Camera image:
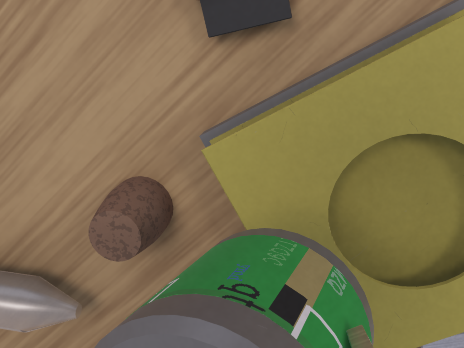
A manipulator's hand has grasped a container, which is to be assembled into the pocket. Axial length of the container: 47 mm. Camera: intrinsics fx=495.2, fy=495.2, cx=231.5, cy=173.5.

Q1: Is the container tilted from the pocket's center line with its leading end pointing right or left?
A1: right

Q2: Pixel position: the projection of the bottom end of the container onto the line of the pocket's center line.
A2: (438, 270)

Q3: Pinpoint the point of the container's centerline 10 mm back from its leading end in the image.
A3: (264, 336)

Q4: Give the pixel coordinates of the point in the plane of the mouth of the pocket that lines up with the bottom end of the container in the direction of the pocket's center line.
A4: (286, 255)

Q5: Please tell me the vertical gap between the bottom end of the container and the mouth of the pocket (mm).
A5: 31 mm

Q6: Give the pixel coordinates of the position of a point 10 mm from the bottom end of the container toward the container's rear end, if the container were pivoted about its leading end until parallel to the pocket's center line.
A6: (273, 342)

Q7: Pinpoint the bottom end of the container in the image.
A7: (277, 315)

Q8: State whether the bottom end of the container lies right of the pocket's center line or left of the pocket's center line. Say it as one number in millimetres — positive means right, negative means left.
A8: -36

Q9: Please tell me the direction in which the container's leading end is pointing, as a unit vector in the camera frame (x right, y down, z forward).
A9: [0.37, -0.20, 0.91]

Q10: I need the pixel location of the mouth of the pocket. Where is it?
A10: (413, 215)

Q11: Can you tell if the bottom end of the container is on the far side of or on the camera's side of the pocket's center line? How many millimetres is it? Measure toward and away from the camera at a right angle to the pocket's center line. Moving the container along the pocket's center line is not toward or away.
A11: far side, 9 mm

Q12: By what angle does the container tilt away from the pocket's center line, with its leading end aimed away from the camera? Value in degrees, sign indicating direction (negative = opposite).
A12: 7
